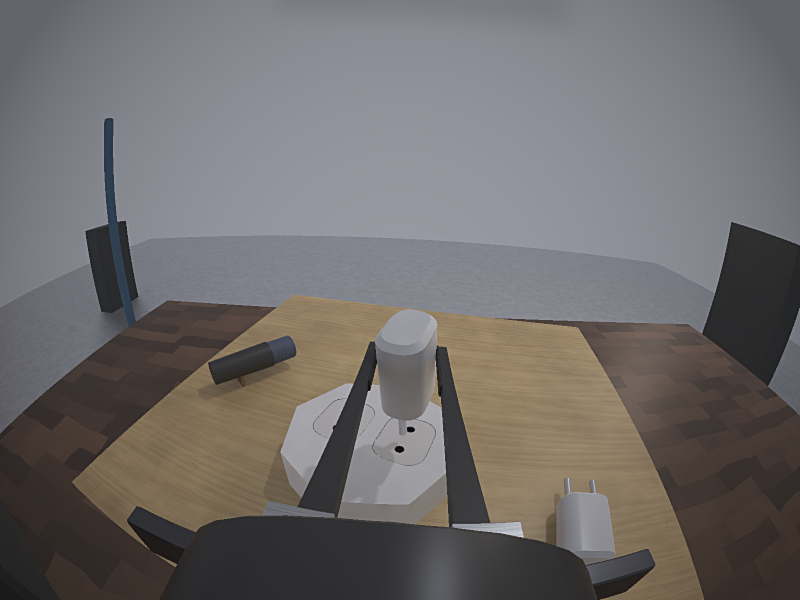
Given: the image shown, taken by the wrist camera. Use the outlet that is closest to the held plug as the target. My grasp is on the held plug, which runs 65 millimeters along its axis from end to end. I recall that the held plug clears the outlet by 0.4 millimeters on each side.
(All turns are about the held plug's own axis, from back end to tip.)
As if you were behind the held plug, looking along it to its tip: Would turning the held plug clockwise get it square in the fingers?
No
